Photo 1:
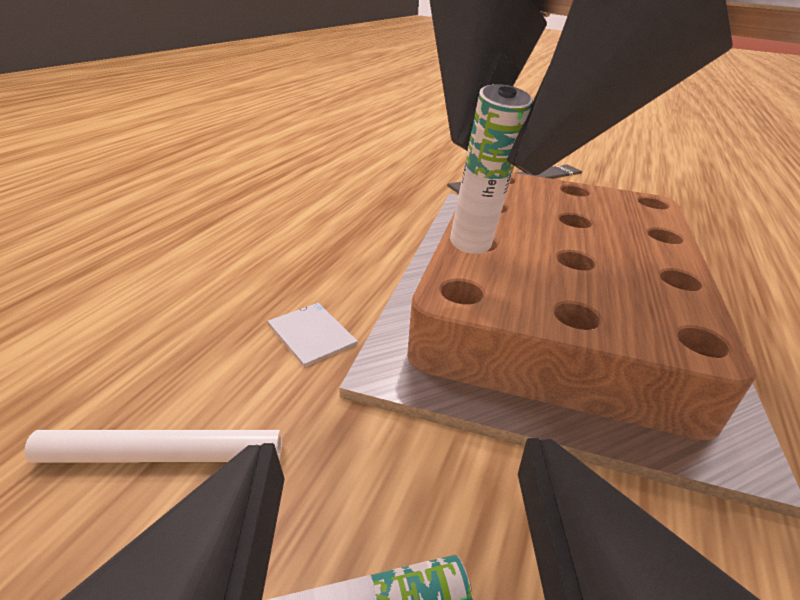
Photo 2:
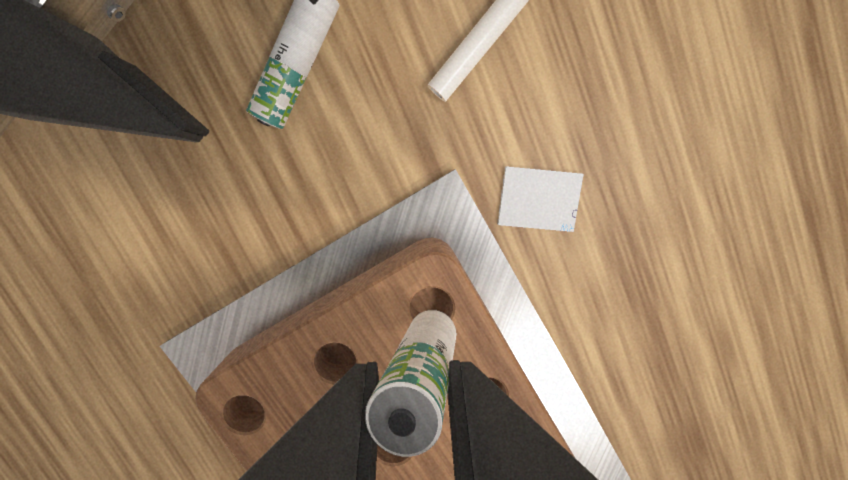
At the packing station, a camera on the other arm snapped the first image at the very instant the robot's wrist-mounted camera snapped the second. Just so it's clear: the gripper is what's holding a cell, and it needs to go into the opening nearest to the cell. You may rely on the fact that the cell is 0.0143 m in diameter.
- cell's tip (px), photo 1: (470, 240)
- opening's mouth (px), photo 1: (462, 290)
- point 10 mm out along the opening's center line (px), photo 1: (465, 267)
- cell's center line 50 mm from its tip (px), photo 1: (506, 94)
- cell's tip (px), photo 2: (432, 332)
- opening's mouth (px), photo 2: (431, 308)
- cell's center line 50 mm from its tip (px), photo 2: (402, 420)
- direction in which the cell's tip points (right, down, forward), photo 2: [0.15, -0.09, 0.98]
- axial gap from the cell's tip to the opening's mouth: 0.0210 m
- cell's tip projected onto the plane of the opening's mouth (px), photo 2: (429, 307)
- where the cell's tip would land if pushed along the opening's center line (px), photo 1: (462, 292)
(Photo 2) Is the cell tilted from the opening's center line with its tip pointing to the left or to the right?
right
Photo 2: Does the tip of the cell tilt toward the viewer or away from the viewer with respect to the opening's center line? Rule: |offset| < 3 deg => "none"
away
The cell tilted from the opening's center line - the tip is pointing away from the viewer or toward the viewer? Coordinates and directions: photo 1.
away
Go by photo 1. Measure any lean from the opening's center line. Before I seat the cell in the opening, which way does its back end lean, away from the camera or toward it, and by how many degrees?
Toward the camera, by 11 degrees.
